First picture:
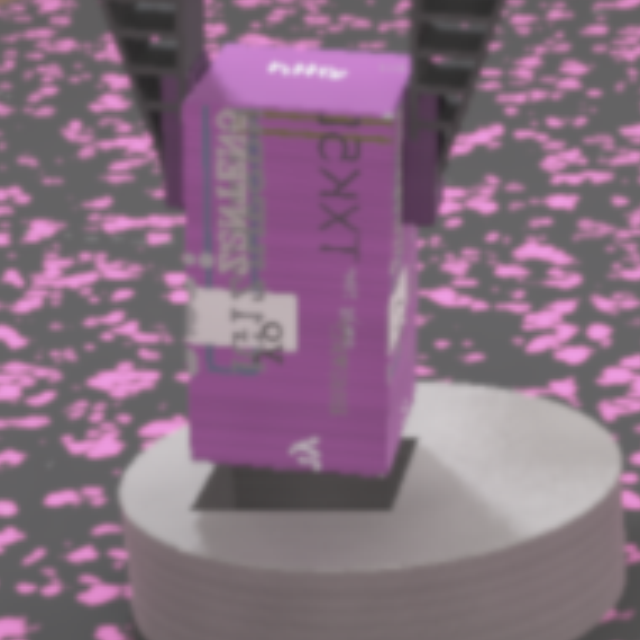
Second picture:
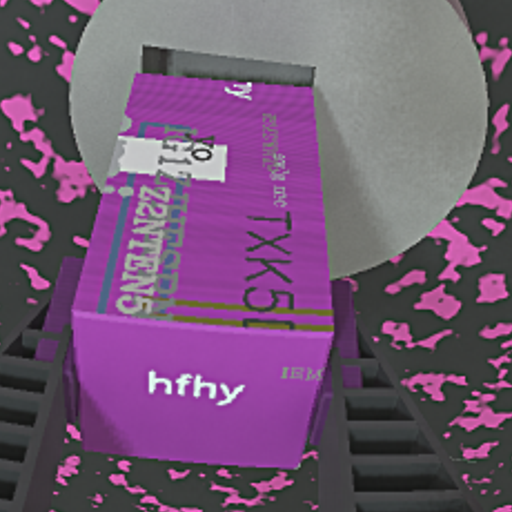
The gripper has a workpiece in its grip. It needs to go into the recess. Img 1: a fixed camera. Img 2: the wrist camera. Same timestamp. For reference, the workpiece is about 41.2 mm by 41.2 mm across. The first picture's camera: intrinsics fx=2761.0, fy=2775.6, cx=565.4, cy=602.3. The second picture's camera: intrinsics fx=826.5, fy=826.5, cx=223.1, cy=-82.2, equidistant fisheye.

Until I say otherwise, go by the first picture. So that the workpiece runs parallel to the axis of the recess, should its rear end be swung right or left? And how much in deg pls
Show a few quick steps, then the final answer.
Tip at (305, 431)
50 mm back along its center line: (305, 205)
If it were straight, that would be at (286, 202)
The difference has a component of 19.0 px right
At about 4.9 px/mm, that's 19.0 / 4.9 = 3.9 mm
Its rear end leans asin(3.9 / 50) = 4° that way, so its tip points left
Final answer: left, 4°
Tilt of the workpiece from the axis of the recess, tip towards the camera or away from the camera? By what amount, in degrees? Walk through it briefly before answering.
If it were straight, the workpiece would be seen about 69° from end-on
It's seen about 66° from end-on
Its rear end leans 69 - 66 = 3° towards the camera, so its tip points away from the camera
Final answer: away, 3°
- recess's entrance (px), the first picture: (307, 472)
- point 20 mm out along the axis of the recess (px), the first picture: (300, 384)
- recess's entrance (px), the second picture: (221, 130)
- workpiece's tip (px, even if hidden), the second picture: (218, 150)
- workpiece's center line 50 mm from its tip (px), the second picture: (205, 296)
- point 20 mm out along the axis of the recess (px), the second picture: (210, 174)
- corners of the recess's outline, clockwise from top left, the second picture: (142, 44), (315, 66), (295, 206), (137, 184)
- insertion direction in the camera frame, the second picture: [0.13, -0.29, 0.95]
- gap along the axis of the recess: 9.5 mm
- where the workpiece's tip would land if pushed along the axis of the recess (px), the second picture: (223, 130)
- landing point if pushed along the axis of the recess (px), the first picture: (309, 472)
